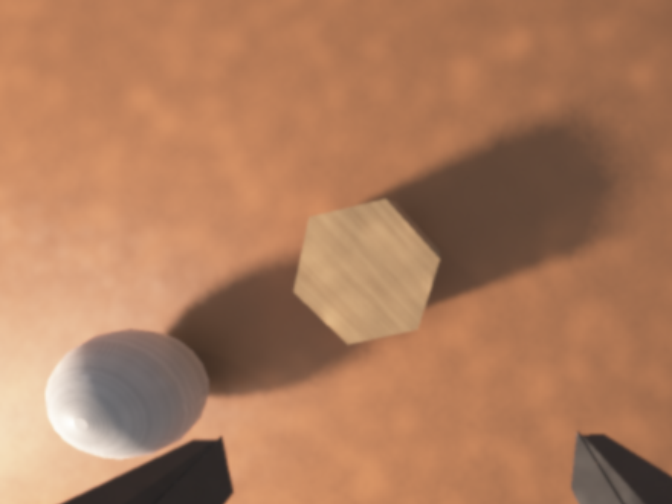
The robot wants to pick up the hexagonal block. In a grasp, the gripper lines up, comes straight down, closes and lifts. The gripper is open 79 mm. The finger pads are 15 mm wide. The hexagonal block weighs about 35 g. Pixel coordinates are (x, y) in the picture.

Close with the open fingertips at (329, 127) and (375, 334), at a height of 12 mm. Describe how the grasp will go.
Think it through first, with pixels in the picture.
Way in: clear.
The fingers overlap it by 21 mm from their tips.
Width at the pads: 45 mm
Once gripped, the pads press on it head-on.
Weight: about 35 g
Center of mass: (373, 269), 6 mm horizontally from the middle of where it's gripped
The pads can hold that.
Answer: It's held firmly, and lifts cleanly.
